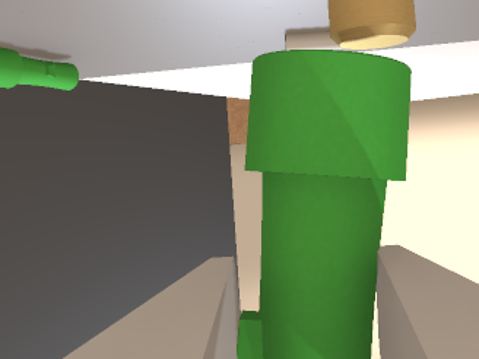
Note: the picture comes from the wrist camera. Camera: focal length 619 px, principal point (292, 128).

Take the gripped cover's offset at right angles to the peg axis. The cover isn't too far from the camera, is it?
No, it isn't.
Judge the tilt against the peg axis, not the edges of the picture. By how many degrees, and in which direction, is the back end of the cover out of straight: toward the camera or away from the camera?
2°, toward the camera
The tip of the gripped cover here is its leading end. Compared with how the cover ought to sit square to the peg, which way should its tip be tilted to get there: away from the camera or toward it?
Toward it
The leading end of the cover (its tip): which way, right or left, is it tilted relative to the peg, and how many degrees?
Right, 8°
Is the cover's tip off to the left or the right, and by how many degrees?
The right, 8°
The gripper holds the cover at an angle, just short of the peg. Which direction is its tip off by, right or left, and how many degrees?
Right, 8 degrees
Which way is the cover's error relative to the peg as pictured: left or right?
Left
